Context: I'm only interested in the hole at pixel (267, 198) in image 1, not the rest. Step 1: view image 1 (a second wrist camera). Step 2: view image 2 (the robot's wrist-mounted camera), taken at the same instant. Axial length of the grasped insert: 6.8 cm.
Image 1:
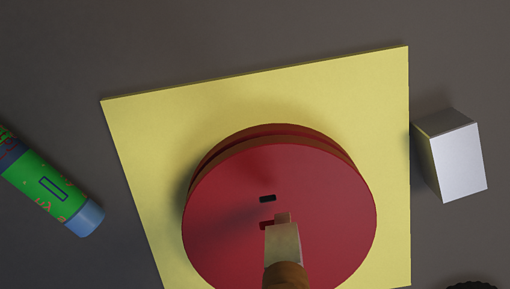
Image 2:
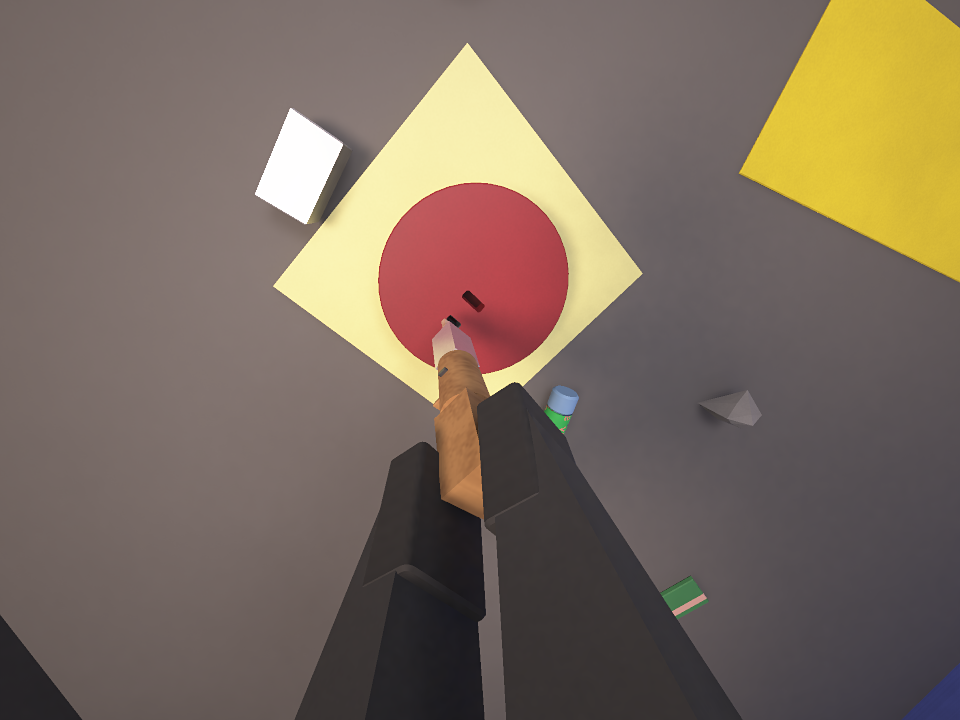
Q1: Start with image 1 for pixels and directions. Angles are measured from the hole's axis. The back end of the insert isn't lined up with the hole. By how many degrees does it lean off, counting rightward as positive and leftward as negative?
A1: -5°
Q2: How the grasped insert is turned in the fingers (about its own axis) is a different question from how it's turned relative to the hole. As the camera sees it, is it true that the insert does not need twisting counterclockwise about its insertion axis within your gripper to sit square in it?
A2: Yes
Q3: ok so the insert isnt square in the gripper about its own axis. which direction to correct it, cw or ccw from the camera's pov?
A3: cw
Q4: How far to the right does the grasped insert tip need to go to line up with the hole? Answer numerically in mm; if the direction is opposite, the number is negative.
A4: -3.7
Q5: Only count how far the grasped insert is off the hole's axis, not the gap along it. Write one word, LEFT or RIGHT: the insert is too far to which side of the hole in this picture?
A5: RIGHT
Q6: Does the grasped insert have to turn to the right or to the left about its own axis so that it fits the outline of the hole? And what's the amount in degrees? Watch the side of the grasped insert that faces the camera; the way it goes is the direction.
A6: right, 2°
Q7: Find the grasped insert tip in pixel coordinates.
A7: (282, 215)
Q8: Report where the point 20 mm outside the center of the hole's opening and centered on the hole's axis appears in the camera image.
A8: (272, 236)
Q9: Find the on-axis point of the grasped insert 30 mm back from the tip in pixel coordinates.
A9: (285, 284)
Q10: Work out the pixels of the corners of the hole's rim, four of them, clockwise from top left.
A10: (259, 197), (275, 194), (276, 200), (260, 202)
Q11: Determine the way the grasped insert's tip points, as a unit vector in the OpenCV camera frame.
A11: [0.04, -0.37, 0.93]
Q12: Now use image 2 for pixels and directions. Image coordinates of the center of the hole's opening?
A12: (453, 322)
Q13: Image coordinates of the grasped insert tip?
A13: (448, 324)
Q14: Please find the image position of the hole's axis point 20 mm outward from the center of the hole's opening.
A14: (459, 342)
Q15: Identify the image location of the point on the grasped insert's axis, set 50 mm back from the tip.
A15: (469, 421)
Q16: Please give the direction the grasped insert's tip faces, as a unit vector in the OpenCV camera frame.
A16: [-0.17, -0.49, 0.86]
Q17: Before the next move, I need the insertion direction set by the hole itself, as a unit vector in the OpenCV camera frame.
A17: [-0.15, -0.40, 0.90]
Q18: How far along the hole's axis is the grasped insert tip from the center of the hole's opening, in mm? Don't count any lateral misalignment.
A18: 10.3 mm
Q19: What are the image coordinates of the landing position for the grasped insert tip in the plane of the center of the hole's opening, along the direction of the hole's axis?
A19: (446, 315)
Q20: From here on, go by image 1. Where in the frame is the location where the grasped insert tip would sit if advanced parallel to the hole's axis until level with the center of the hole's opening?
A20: (279, 197)
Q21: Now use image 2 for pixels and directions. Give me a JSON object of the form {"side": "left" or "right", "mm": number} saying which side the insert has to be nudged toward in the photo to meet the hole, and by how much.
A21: {"side": "right", "mm": 2.0}
